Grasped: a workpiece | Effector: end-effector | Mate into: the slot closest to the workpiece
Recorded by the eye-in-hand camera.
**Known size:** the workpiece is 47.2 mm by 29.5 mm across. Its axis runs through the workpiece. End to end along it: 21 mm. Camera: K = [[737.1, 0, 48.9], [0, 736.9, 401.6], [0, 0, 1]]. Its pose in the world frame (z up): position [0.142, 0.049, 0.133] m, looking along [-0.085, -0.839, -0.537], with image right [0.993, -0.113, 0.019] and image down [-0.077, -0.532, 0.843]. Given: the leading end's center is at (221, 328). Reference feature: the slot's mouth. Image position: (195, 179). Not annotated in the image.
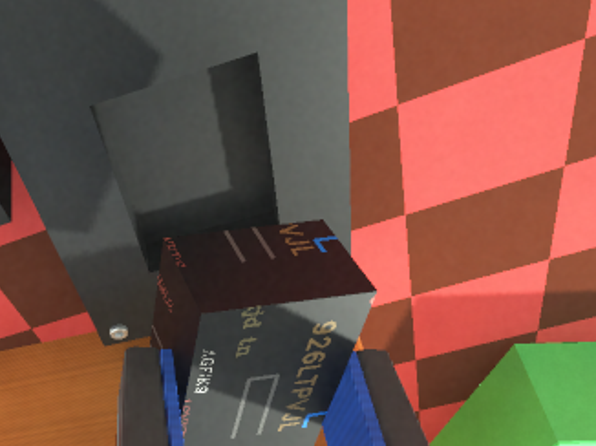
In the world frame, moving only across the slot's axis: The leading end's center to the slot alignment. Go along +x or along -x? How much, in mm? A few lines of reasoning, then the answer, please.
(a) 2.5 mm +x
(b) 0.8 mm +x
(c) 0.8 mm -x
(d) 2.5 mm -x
Move right ≈ 0.1 mm, along [0.98, 0.19, 0.00]
Move farther from the camera ≈ -13.6 mm, along [0.19, -0.98, 0.00]
x: 0.1 × 0.98 + -13.6 × 0.19 = -2.5 mm
=> d
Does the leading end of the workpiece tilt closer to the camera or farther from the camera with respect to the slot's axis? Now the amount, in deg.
farther, 7°
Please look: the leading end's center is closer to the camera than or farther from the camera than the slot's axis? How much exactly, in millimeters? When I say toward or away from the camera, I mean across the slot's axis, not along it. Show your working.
Leading end at (221, 328), slot at (195, 179)
Gap along the axis ≈ 28.7 mm
Pushed straight in, it lands at (202, 226)
Its miss has a component of 46.9 px farther from the camera
Scale that way ≈ 3.46 px/mm
Offset = 46.9 / 3.46 = 13.6 mm
=> farther, 13.6 mm
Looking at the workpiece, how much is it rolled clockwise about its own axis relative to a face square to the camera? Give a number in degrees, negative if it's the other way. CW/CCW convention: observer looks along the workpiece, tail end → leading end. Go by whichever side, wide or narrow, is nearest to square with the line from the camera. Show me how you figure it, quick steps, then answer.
Across its leading end, its midline runs from (150, 338) to (291, 319)
Square to the camera, that would run from (155, 362) to (291, 293)
So it's rolled about 28° clockwise
=> 28
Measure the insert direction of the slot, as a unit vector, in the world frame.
[0.00, 0.00, -1.00]
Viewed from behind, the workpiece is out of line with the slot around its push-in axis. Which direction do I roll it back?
Counterclockwise
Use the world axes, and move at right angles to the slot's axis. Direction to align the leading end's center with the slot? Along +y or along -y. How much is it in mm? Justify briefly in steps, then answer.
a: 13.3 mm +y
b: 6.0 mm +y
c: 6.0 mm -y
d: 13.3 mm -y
Move right ≈ 0.1 mm, along [0.98, 0.19, 0.00]
Move farther from the camera ≈ -13.6 mm, along [0.19, -0.98, 0.00]
y: 0.1 × 0.19 + -13.6 × -0.98 = 13.3 mm
=> a
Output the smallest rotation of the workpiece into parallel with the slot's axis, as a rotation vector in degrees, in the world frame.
[9, -11, 0]
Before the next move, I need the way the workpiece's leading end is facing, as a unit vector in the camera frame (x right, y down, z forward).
[-0.18, -0.72, 0.66]
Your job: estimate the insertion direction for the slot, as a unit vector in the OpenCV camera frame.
[-0.02, -0.84, 0.54]
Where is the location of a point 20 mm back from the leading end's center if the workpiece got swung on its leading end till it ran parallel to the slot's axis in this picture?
(237, 414)
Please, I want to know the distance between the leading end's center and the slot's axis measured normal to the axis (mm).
13.6 mm
